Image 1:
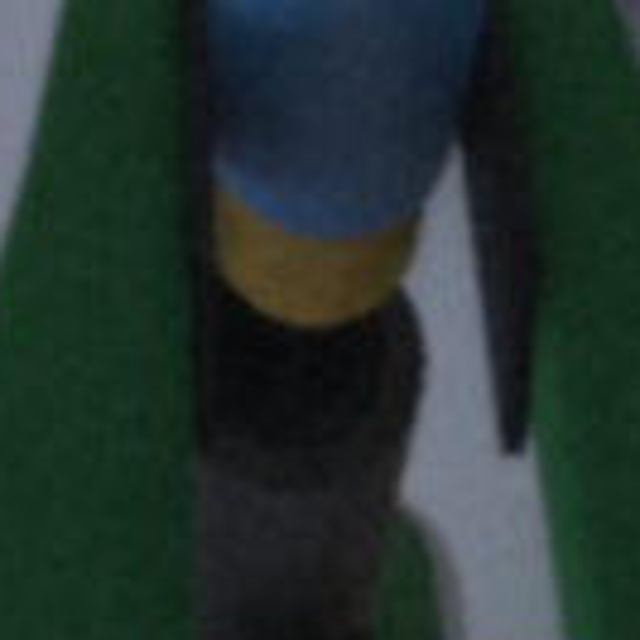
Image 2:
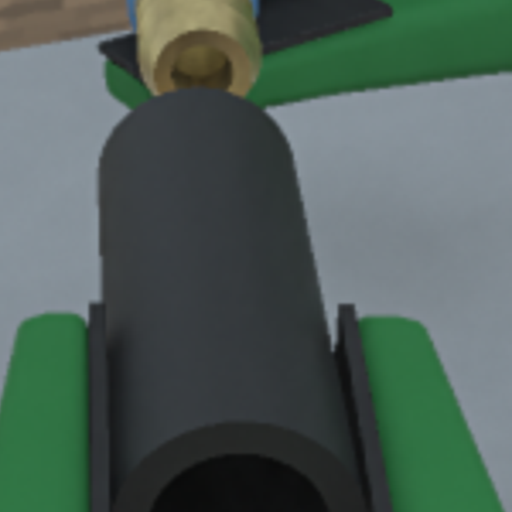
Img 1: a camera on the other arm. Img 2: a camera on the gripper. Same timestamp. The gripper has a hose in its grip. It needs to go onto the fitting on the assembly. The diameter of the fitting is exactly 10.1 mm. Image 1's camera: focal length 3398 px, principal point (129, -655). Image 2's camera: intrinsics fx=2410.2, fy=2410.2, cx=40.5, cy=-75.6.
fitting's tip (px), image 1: (310, 245)
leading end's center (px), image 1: (288, 351)
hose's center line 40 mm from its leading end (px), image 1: (256, 586)
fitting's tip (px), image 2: (202, 74)
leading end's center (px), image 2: (196, 176)
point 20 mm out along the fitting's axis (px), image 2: (218, 187)
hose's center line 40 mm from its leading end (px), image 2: (233, 488)
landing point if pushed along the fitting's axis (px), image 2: (184, 74)
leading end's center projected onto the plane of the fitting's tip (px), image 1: (307, 216)

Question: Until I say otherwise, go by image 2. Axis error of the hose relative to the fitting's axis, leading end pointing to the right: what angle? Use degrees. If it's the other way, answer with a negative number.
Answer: 0

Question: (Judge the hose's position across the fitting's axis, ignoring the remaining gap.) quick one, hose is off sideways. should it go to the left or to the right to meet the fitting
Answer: to the right

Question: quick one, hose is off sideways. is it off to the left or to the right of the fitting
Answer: to the left

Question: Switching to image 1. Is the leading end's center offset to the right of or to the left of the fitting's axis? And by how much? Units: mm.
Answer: left, 0.4 mm

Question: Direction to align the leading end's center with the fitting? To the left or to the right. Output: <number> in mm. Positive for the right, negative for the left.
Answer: 0.4
